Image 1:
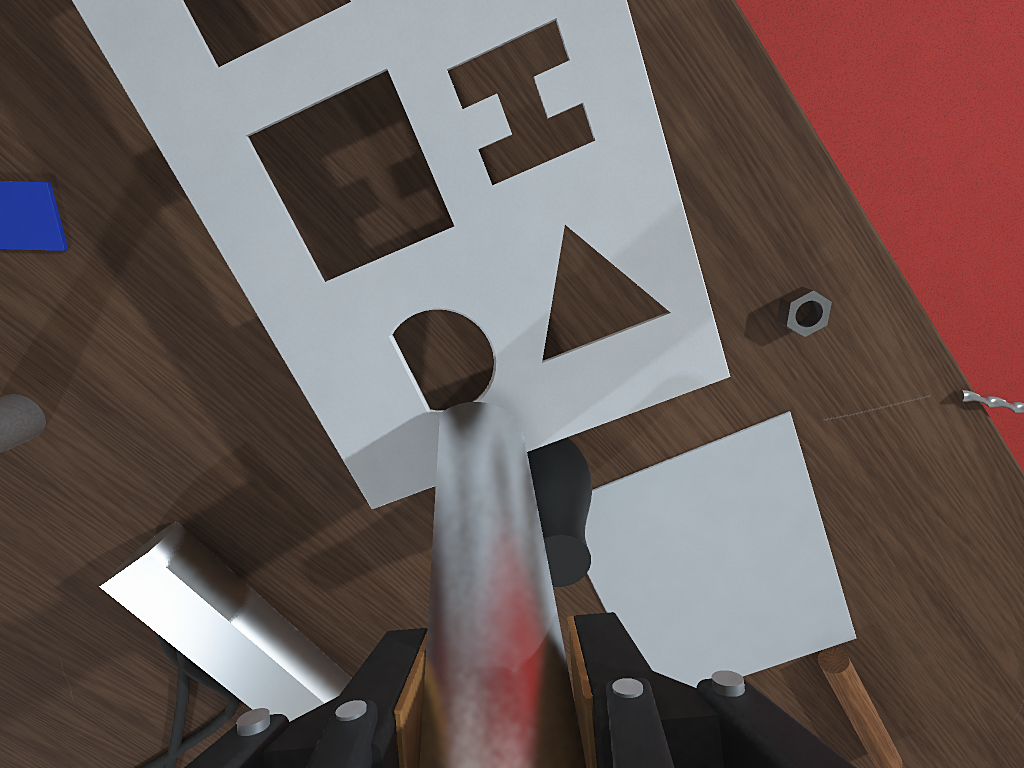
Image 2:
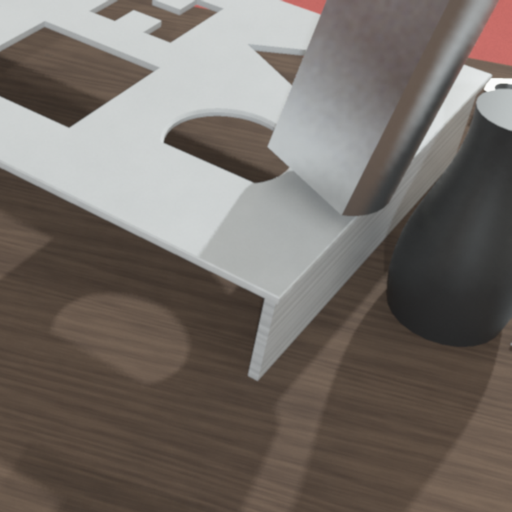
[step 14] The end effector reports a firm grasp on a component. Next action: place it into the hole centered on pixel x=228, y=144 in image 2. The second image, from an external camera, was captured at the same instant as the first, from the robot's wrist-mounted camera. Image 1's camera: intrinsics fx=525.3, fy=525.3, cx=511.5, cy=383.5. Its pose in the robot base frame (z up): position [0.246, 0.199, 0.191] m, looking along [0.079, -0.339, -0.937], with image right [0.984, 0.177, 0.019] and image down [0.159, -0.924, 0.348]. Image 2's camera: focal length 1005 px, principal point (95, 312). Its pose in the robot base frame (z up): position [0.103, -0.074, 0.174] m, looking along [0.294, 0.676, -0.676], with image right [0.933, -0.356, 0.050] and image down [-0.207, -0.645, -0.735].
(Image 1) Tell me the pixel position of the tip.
(474, 445)

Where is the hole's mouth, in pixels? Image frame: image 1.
(439, 363)

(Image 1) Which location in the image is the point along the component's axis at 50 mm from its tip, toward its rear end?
(479, 551)

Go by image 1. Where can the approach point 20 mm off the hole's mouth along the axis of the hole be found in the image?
(432, 383)

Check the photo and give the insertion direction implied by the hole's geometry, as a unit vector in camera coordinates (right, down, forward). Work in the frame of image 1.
[-0.02, -0.35, 0.94]

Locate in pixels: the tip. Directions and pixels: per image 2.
(330, 170)

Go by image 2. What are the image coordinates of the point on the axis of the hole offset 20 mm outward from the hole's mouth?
(238, 82)

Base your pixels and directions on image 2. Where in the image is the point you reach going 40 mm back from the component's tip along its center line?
(388, 44)

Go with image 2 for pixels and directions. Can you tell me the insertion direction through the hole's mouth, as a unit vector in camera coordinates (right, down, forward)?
[-0.05, 0.74, 0.68]

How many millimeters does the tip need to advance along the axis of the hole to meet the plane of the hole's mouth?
5.4 mm

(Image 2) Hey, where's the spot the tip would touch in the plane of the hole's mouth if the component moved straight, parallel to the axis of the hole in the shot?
(326, 186)

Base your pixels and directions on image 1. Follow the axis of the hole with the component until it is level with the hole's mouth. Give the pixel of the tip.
(475, 438)

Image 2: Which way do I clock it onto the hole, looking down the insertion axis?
Counterclockwise

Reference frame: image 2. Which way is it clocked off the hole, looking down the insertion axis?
Clockwise

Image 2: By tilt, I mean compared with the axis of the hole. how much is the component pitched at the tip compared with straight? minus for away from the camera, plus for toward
-3°

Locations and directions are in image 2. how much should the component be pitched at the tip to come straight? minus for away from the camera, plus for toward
+3°

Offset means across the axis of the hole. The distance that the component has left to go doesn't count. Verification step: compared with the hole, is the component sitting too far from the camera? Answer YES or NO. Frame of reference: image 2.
NO

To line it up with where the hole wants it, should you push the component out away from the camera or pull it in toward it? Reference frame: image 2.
Push out

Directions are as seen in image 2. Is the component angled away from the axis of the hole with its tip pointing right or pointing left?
Left

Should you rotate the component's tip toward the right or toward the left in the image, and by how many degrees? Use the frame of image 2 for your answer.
Toward the right, 9°
